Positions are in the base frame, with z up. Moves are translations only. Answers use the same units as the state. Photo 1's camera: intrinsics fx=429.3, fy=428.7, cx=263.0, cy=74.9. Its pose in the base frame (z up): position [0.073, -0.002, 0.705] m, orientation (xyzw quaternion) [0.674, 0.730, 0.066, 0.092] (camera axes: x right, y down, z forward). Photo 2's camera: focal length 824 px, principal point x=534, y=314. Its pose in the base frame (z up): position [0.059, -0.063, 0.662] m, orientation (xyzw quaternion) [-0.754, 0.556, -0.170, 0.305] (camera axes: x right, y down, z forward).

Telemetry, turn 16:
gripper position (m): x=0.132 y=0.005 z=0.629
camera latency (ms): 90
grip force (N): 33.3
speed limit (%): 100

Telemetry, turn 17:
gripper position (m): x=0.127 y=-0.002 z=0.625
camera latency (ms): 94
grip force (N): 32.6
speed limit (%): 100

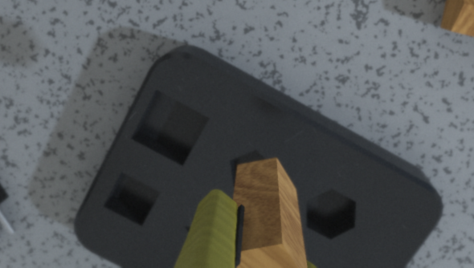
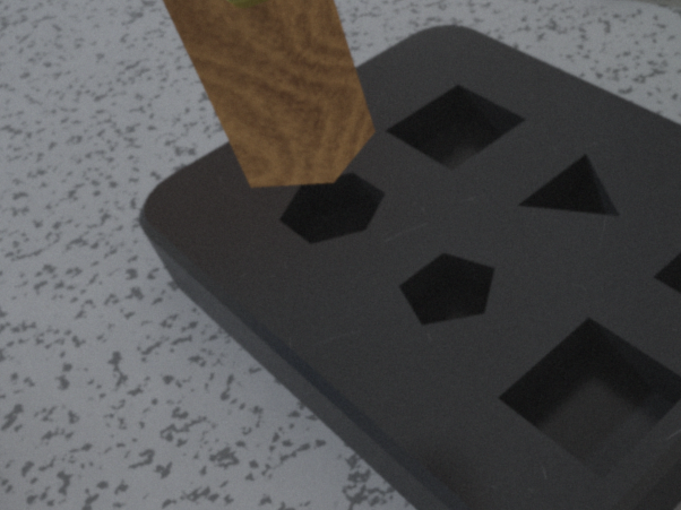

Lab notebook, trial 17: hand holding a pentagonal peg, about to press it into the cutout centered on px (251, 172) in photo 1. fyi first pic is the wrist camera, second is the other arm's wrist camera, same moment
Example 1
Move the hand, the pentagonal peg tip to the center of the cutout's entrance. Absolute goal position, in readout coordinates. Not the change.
x=0.144 y=-0.007 z=0.582
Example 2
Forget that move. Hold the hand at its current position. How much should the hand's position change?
x=0.000 y=0.000 z=0.000
